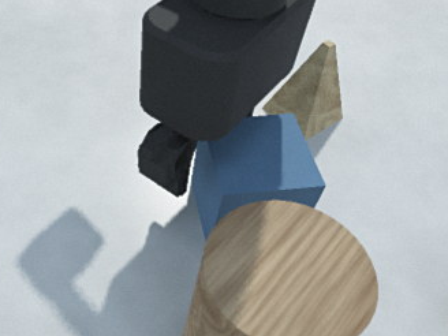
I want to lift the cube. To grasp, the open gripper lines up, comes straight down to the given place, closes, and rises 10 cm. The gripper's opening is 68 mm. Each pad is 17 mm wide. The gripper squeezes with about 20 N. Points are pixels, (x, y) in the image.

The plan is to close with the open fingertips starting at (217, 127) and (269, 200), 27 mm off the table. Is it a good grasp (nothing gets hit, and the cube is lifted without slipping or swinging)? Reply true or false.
false
